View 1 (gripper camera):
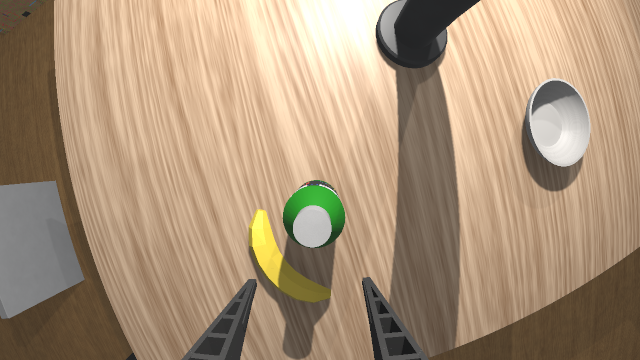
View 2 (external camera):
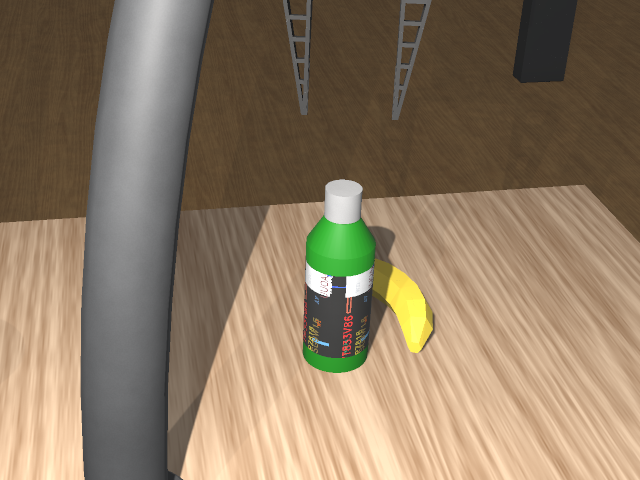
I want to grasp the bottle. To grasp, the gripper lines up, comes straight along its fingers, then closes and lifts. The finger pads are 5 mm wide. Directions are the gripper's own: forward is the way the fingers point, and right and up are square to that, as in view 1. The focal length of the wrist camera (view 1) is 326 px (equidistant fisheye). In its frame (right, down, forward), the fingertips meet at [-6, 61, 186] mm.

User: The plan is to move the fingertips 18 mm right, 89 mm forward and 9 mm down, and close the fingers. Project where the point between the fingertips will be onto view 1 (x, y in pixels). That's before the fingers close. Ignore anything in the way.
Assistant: [333, 228]

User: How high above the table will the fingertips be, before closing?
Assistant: 114 mm

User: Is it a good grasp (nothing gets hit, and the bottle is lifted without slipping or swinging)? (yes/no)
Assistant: no

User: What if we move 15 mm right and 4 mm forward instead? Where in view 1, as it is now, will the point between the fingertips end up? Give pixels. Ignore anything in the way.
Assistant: [333, 278]

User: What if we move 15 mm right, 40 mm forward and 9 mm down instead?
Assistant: [332, 258]

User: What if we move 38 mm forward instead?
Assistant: [310, 250]

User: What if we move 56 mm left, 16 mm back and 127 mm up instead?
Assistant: [175, 61]

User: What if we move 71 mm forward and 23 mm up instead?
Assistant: [310, 202]

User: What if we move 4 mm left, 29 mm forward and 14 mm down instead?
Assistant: [305, 274]
